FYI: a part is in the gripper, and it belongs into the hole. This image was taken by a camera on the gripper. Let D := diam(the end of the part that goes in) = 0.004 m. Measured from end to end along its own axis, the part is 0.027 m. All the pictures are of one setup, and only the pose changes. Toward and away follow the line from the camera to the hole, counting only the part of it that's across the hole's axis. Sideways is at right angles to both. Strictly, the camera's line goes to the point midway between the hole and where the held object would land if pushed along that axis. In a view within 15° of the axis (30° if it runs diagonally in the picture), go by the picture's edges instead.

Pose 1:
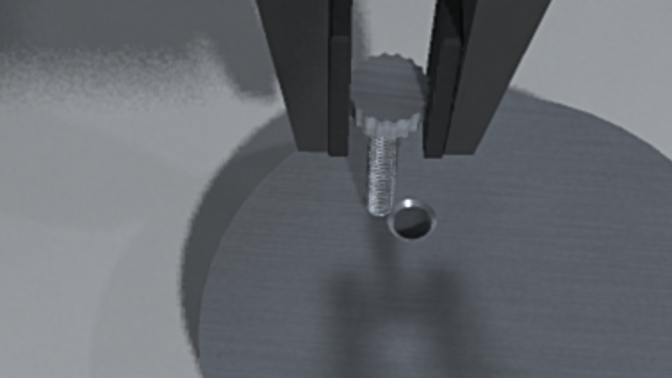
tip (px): (378, 203)

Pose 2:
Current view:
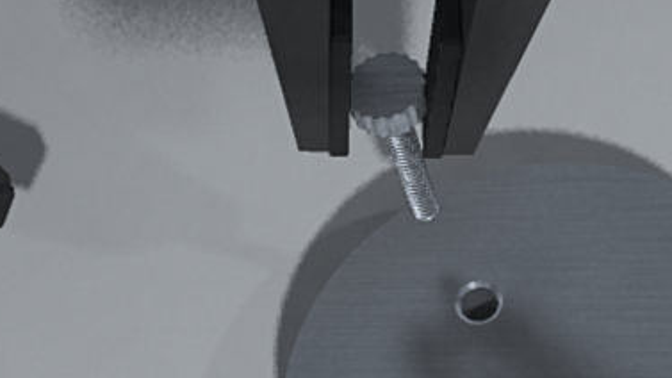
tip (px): (424, 209)

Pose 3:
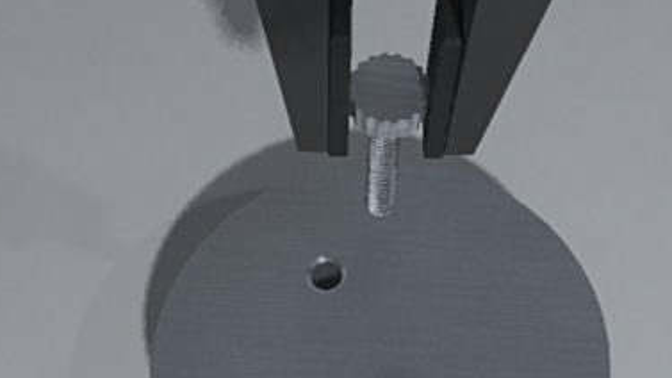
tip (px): (378, 203)

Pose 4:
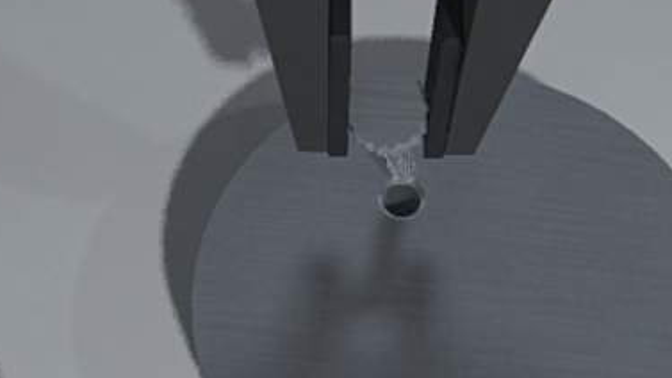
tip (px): (402, 171)

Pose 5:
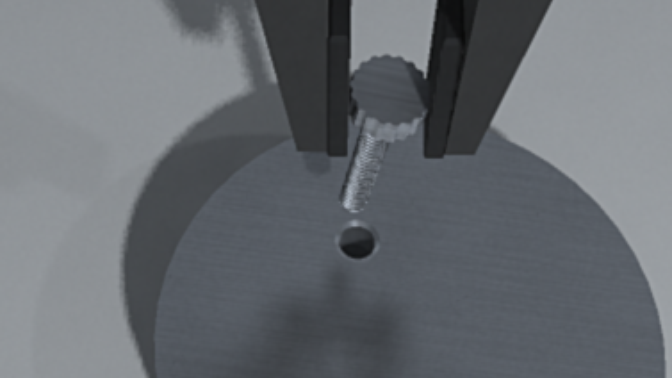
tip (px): (352, 200)

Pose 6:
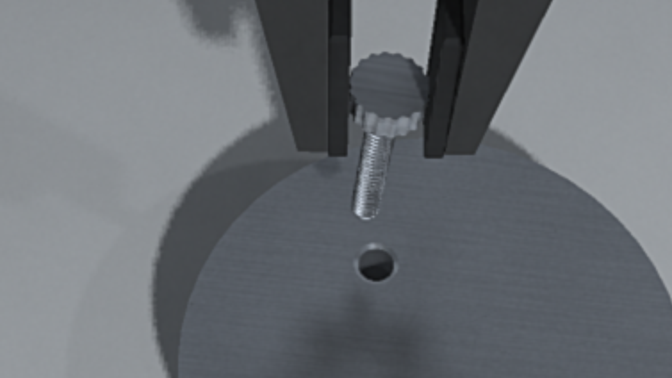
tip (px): (364, 207)

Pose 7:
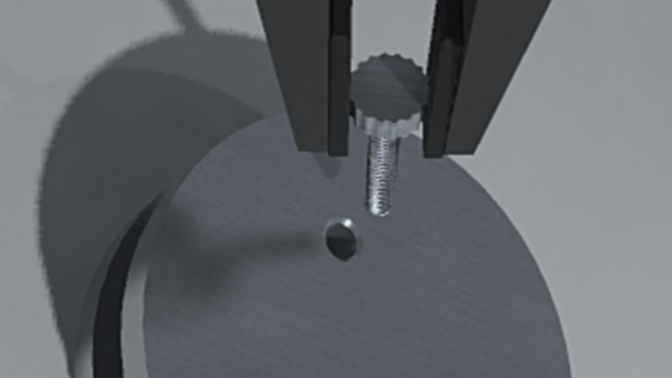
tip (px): (378, 203)

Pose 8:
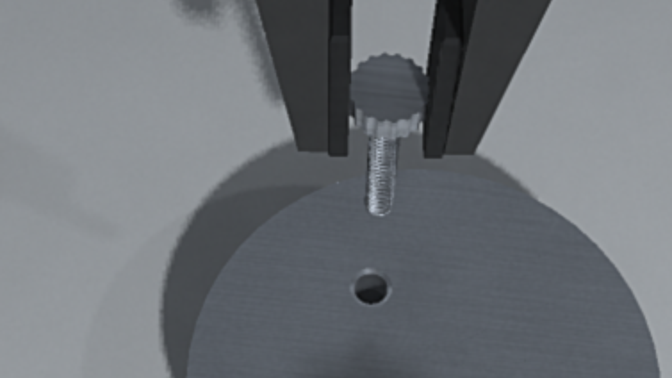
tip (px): (378, 203)
